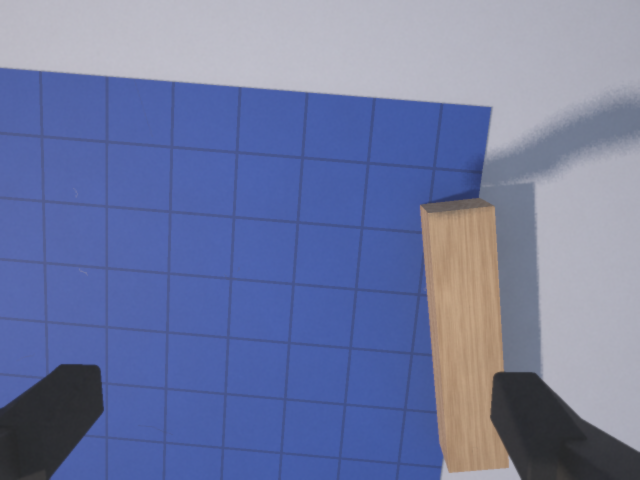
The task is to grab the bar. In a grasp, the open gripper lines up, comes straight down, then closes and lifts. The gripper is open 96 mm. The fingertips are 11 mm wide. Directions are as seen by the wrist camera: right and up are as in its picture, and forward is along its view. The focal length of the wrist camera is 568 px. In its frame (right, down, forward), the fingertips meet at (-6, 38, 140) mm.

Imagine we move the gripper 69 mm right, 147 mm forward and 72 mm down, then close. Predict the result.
It's held firmly, and lifts cleanly.

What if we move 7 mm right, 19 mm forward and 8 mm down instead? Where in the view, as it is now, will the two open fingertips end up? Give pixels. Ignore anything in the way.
(151, 401) and (494, 408)

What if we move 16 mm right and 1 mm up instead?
(167, 385) and (556, 393)
